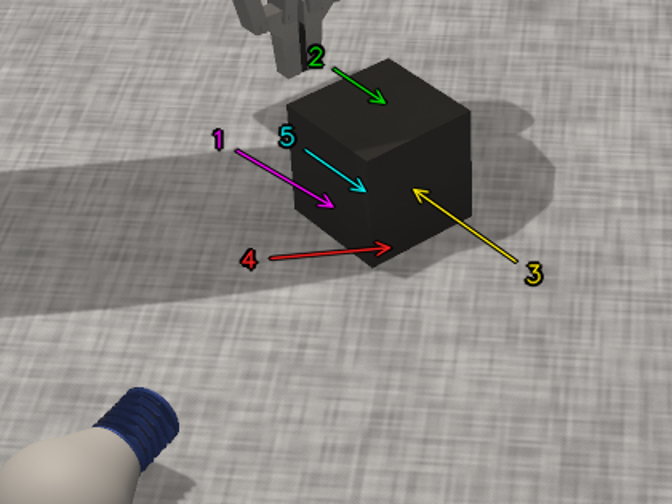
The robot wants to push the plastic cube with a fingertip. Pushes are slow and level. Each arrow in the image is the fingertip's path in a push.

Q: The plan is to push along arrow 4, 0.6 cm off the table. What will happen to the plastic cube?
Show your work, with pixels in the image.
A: The push goes from (270, 258) to (389, 247).
In the image, it goes mostly right.
The center of mass is at (380, 161). Projected to the push's height, it's at (382, 202).
The push's line passes below the center of mass.
Pushing right, below the center of mass, turns it counterclockwise.
Answer: It slides, and turns counterclockwise by about 45° (seen from above).
